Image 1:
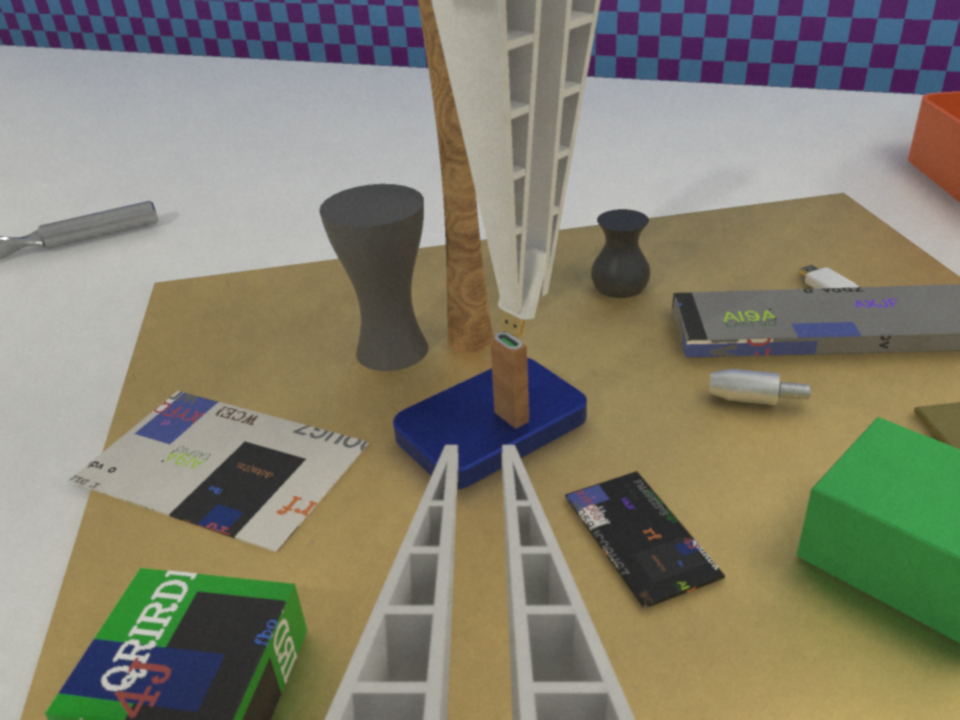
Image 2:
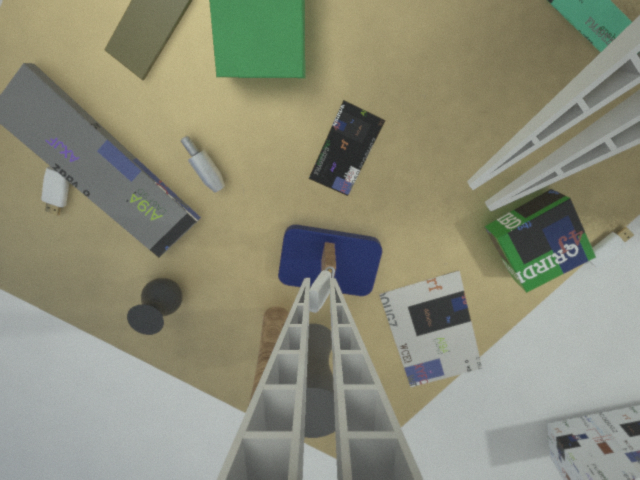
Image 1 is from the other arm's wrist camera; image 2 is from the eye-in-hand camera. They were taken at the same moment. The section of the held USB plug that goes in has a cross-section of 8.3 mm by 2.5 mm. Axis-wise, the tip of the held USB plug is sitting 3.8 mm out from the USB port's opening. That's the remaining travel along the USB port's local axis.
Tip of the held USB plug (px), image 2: (329, 276)
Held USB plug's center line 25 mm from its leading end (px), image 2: (315, 298)
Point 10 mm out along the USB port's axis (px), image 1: (507, 313)

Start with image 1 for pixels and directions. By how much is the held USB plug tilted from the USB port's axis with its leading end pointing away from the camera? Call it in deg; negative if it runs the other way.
-10

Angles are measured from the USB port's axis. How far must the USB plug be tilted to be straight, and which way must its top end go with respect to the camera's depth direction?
10 degrees, top end toward the camera
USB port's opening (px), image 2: (328, 275)
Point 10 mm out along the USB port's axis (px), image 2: (329, 285)
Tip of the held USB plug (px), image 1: (511, 332)
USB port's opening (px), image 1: (508, 340)
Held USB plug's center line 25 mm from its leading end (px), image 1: (527, 257)
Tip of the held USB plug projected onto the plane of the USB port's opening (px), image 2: (329, 272)
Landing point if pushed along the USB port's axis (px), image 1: (511, 343)

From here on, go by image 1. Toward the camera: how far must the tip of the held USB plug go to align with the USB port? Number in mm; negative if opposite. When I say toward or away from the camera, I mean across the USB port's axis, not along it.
-1.6

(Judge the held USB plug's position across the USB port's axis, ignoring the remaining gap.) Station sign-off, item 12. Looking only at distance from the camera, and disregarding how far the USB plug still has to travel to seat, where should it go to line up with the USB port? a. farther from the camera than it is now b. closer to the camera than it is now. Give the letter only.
a

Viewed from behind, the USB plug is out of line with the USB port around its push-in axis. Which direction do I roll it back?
Clockwise

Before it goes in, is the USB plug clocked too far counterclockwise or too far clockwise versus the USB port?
counterclockwise

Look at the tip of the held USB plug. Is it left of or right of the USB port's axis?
Right

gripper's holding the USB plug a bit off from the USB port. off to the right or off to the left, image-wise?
to the right

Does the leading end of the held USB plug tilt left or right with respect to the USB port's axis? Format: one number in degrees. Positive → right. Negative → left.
-14

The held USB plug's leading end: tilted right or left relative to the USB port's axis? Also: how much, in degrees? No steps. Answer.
Left, 14 deg

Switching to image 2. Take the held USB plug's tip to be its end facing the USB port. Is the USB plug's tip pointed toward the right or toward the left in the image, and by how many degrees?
Toward the right, 17°

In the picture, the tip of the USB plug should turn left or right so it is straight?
left

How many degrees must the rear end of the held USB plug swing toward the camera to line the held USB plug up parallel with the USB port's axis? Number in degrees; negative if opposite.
-4

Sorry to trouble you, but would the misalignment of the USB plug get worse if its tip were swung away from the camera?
Yes
